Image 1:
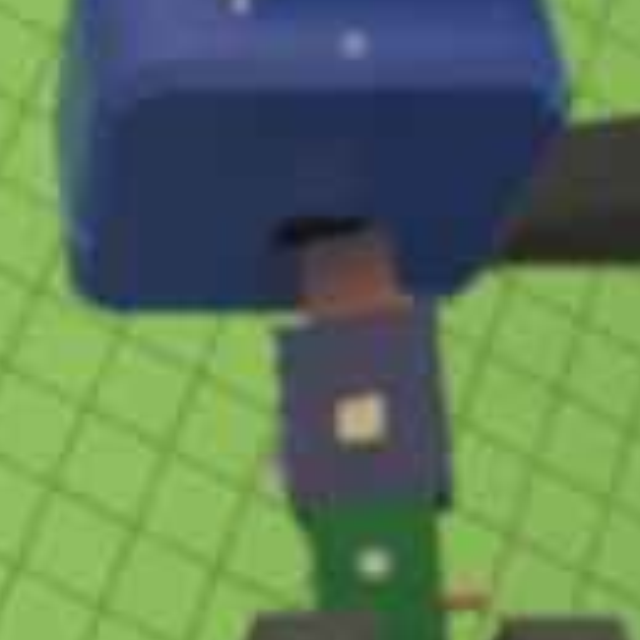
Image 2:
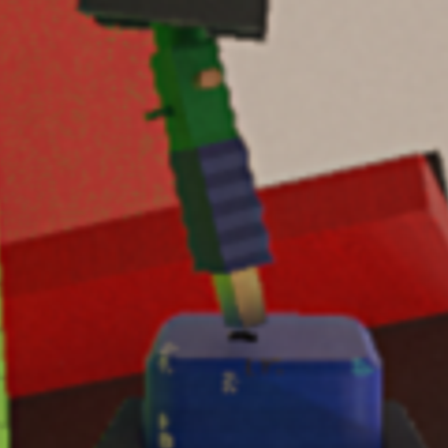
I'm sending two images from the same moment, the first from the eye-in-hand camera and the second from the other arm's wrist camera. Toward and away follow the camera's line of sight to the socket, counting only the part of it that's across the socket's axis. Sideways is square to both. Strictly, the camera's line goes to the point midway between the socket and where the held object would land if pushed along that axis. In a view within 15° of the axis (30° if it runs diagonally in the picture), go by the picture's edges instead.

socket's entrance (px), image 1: [318, 233]
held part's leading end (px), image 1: [346, 245]
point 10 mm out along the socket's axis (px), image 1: [340, 349]
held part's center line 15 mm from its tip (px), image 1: [366, 453]
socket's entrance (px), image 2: [243, 336]
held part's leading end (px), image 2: [246, 325]
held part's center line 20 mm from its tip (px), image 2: [202, 135]
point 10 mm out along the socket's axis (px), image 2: [244, 240]
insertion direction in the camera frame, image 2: [-0.01, 1.00, 0.04]
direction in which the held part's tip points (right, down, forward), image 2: [0.23, 0.97, 0.03]
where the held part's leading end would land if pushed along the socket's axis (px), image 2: [246, 339]
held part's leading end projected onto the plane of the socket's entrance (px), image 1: [343, 230]
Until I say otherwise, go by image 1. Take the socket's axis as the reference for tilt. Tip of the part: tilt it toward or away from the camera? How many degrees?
Away, 13°
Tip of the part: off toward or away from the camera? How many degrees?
Toward, 13°
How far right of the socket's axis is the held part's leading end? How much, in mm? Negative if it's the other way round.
1.6
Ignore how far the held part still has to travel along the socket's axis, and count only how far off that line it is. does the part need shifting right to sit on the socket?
no
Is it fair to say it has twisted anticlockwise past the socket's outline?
Yes
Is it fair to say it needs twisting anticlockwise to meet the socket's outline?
No
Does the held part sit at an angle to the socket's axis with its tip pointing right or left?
right
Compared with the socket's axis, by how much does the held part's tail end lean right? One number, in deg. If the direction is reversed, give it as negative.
-5
